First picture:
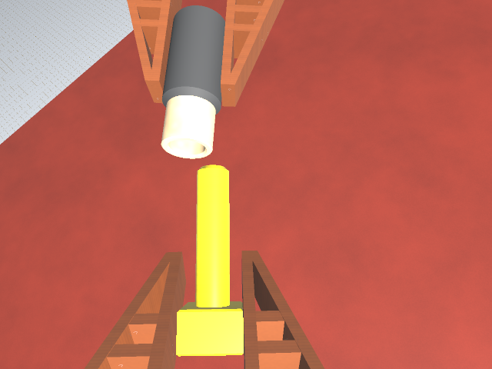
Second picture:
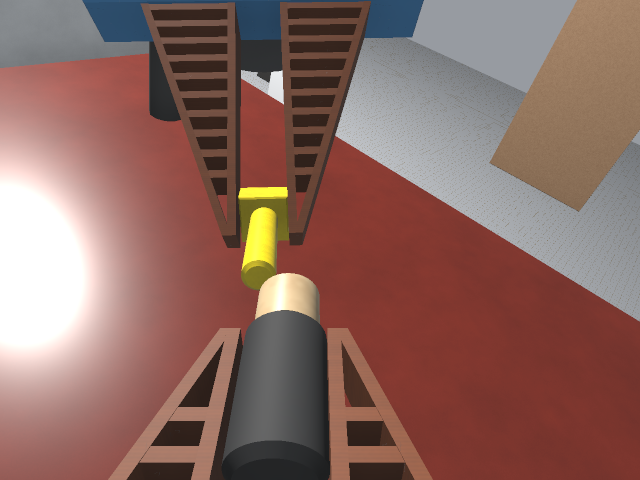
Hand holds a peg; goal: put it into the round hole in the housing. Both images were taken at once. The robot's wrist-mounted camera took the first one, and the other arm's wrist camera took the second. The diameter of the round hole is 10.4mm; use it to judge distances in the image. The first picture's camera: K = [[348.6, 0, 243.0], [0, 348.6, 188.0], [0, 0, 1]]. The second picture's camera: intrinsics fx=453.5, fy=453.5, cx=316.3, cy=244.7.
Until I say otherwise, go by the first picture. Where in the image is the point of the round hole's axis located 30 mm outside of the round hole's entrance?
(175, 254)
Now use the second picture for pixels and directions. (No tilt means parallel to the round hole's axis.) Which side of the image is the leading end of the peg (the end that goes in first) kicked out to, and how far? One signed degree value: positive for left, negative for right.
-2°
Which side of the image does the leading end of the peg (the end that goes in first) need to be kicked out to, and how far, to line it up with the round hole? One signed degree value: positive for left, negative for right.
2°
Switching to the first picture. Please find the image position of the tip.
(213, 168)
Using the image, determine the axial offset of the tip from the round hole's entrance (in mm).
5.9
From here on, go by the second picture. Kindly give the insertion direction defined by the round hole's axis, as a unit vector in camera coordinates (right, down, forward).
[0.00, 0.56, -0.83]
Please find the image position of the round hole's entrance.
(289, 296)
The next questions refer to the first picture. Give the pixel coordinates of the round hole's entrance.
(186, 148)
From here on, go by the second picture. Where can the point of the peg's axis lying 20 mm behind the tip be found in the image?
(261, 242)
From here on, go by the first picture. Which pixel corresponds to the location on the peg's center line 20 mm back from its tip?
(212, 241)
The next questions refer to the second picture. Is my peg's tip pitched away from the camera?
No.
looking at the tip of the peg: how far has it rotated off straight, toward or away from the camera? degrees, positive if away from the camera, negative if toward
-8°
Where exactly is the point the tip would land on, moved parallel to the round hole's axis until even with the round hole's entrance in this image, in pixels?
(255, 292)
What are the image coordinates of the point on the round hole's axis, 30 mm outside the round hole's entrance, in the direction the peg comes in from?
(294, 229)
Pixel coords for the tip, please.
(258, 277)
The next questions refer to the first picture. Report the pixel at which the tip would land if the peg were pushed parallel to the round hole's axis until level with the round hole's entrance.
(214, 148)
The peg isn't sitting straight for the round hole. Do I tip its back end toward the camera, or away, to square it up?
Toward
